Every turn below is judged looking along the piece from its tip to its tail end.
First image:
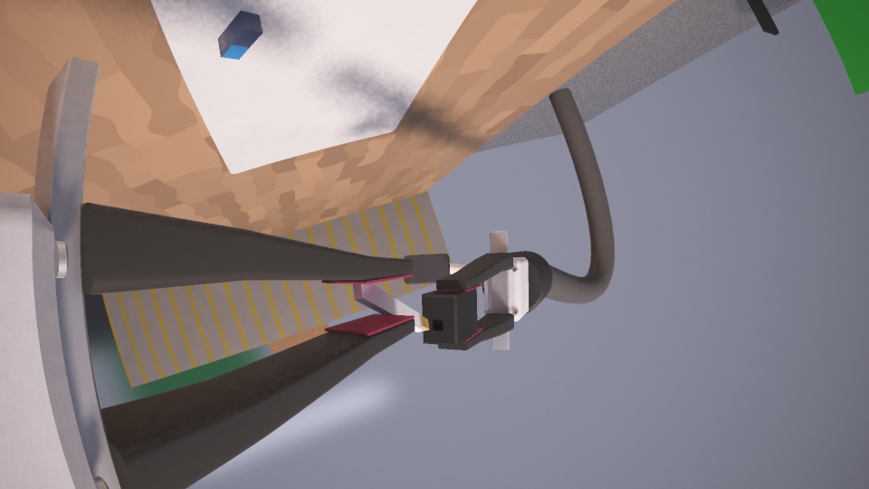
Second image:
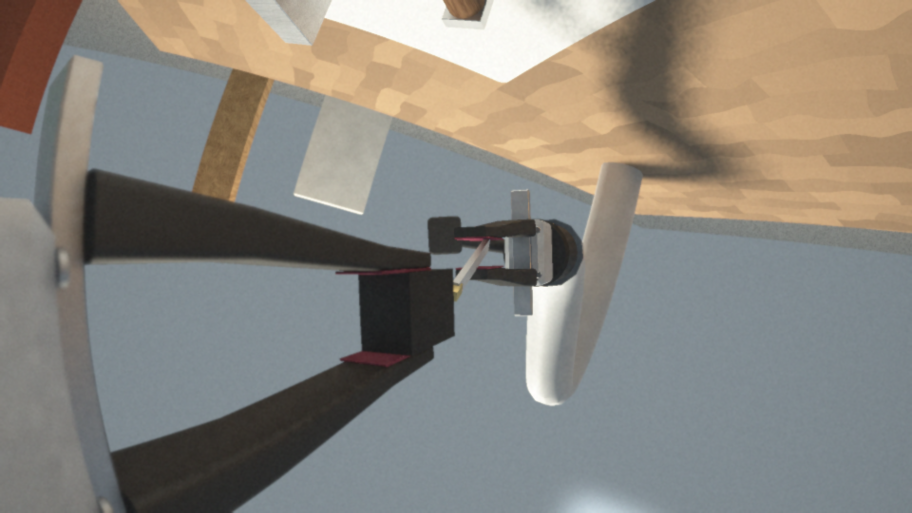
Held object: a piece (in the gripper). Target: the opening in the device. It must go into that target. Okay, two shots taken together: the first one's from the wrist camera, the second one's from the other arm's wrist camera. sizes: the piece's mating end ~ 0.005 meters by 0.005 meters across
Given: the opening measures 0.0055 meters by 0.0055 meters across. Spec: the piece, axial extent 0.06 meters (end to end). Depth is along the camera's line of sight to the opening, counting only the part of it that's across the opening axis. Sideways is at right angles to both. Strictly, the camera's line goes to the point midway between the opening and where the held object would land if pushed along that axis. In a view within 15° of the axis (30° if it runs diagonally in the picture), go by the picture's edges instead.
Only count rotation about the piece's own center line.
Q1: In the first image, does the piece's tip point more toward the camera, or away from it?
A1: Away

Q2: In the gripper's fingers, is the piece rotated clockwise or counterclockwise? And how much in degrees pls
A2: Clockwise, 16°

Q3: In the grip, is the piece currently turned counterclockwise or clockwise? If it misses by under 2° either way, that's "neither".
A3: Clockwise
